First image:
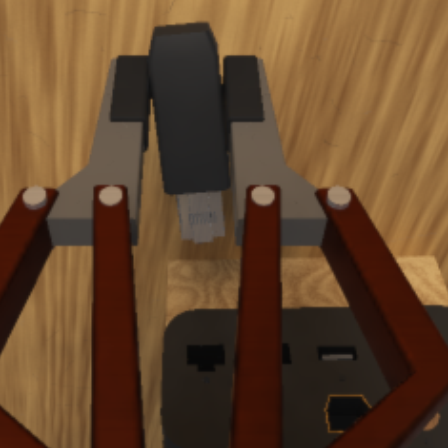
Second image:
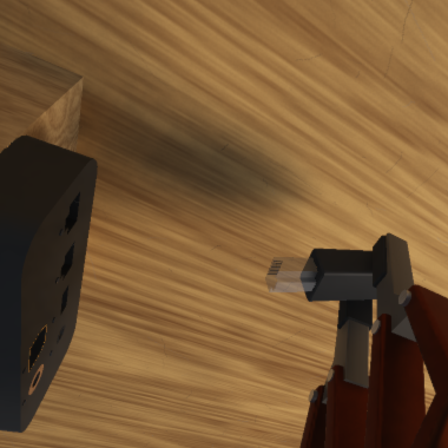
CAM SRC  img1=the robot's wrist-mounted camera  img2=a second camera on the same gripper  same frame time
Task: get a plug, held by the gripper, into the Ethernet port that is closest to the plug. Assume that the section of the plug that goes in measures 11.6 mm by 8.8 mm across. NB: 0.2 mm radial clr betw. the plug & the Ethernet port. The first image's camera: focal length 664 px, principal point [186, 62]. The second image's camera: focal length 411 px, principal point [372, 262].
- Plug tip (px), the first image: [203, 231]
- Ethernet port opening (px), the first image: [205, 354]
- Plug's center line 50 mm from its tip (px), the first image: [183, 55]
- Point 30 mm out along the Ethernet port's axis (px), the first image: [204, 296]
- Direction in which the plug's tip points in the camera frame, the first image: [0.10, 0.95, 0.29]
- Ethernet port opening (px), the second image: [73, 213]
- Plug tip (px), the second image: [271, 274]
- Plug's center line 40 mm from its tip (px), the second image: [367, 275]
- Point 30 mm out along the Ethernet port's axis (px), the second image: [181, 245]
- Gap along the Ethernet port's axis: 60.1 mm
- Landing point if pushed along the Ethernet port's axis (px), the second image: [71, 216]
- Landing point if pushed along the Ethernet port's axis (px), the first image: [206, 358]
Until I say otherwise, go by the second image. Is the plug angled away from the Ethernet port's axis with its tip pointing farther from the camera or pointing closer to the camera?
Closer
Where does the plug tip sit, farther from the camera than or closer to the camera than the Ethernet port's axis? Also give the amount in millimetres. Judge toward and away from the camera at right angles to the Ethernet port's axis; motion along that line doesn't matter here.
Closer, 0.9 mm
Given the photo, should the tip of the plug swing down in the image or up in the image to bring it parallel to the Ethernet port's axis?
Up
